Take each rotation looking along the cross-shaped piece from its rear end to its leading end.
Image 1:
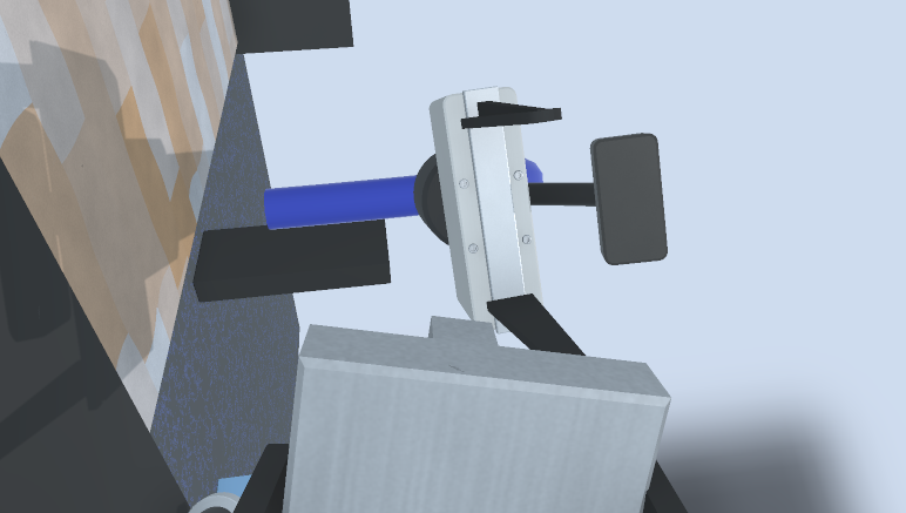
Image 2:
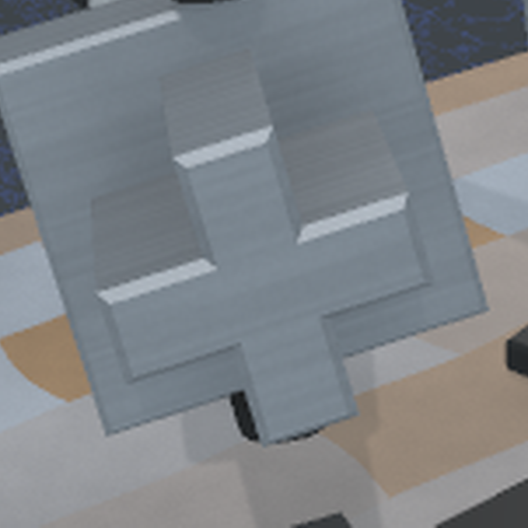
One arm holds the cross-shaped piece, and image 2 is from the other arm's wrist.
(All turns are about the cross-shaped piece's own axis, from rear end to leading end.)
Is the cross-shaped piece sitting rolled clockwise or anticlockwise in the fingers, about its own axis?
Clockwise
